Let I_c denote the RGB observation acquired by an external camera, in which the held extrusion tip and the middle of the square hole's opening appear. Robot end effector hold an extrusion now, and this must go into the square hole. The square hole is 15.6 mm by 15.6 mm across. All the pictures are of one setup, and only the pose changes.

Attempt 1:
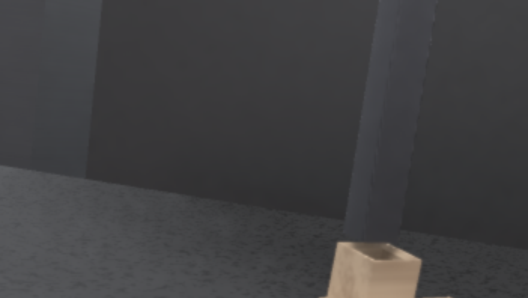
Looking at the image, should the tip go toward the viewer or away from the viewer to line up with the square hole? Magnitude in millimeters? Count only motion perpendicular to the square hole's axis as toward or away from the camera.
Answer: Toward, 5.6 mm
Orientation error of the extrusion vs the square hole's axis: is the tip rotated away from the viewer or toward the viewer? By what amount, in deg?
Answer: Toward, 3 deg
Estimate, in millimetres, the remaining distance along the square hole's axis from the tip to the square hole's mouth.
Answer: 2.7 mm

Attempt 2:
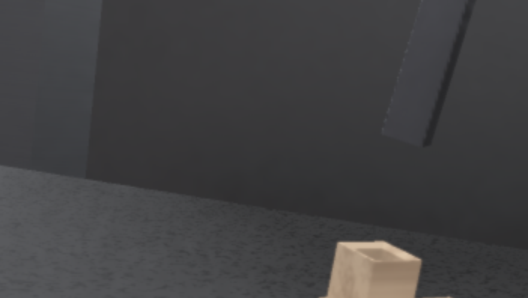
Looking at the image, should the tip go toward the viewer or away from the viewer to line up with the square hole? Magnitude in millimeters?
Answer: Away, 0.9 mm
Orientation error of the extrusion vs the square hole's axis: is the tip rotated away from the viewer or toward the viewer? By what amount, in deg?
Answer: 0 deg
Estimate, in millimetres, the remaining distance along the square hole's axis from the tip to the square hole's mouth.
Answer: 40.3 mm

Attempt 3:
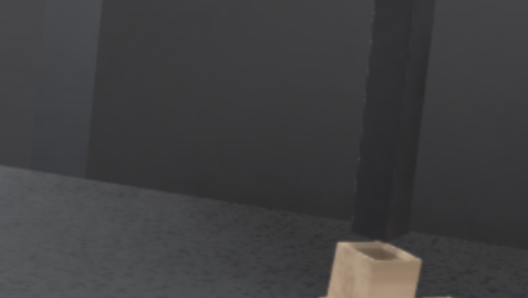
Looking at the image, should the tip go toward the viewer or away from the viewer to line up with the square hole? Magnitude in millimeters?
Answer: Toward, 1.5 mm
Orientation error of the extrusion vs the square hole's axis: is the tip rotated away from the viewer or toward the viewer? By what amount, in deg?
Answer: Away, 9 deg
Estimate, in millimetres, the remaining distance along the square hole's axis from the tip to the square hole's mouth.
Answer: 6.4 mm

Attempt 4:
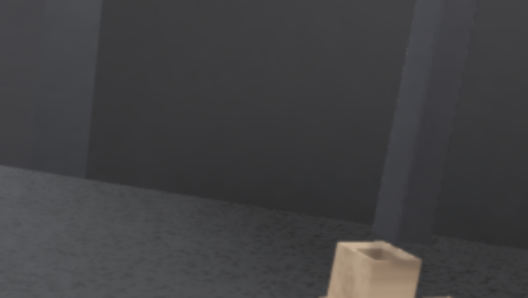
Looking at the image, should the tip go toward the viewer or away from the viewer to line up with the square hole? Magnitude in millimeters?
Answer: Away, 6.8 mm
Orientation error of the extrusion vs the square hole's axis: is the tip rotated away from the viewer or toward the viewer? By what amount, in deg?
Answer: Toward, 3 deg
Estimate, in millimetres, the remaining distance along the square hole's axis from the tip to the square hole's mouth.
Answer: 7.8 mm

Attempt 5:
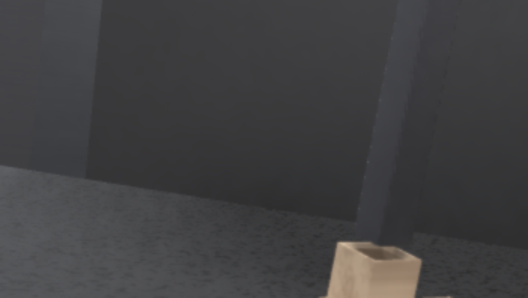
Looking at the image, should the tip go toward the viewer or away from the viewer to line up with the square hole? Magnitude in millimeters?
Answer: 0.0 mm
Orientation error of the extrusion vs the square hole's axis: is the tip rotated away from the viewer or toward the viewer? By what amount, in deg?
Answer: 0 deg
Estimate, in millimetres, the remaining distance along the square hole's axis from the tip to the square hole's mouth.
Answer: 4.2 mm

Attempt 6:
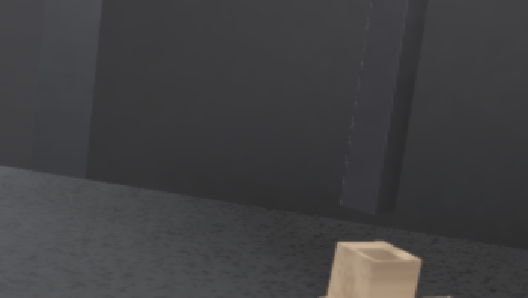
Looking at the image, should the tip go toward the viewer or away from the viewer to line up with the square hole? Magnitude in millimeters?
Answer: Toward, 11.6 mm
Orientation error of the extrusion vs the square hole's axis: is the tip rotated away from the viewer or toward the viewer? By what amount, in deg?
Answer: Toward, 1 deg
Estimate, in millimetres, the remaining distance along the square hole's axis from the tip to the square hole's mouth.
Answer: 11.7 mm

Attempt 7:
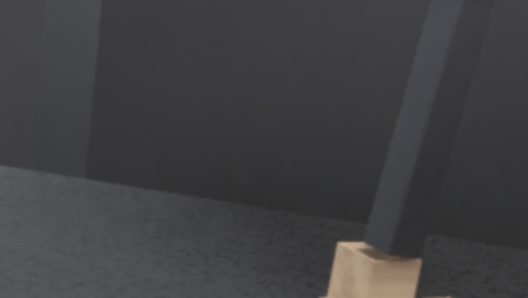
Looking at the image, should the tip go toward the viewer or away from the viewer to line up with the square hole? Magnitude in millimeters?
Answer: Away, 3.8 mm
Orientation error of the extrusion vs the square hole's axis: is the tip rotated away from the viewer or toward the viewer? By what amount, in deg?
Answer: Toward, 3 deg
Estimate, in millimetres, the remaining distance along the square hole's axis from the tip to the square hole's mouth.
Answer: 2.1 mm

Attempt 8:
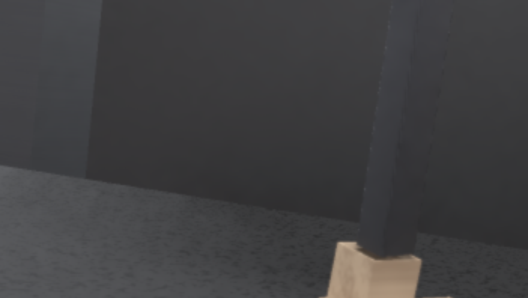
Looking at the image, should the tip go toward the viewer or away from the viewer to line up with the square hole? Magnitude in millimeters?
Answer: Away, 0.8 mm
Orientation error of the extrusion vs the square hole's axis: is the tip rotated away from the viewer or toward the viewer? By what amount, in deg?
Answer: Away, 2 deg
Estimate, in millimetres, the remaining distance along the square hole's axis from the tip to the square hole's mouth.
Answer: 1.3 mm
